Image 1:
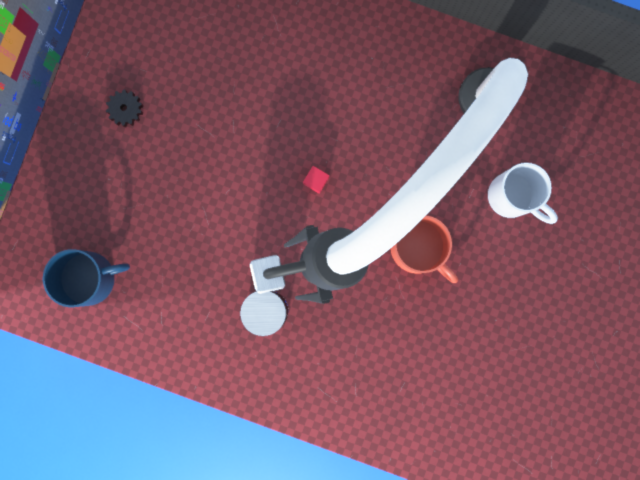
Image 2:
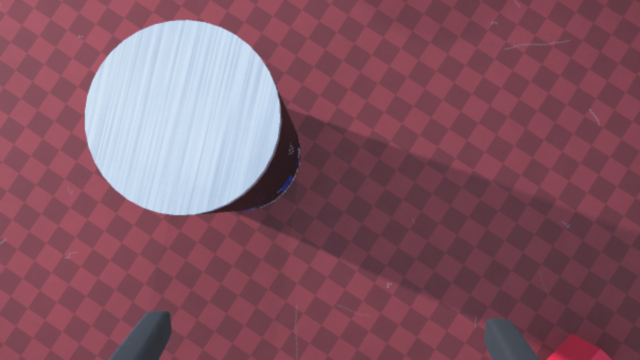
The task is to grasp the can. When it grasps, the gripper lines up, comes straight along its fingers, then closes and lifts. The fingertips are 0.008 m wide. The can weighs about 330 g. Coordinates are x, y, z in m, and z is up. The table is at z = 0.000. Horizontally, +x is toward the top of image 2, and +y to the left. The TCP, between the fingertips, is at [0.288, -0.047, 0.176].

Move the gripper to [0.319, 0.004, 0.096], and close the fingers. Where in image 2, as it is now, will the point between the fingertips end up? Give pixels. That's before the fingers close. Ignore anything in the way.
[195, 193]

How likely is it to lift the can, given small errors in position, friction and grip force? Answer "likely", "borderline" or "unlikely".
unlikely
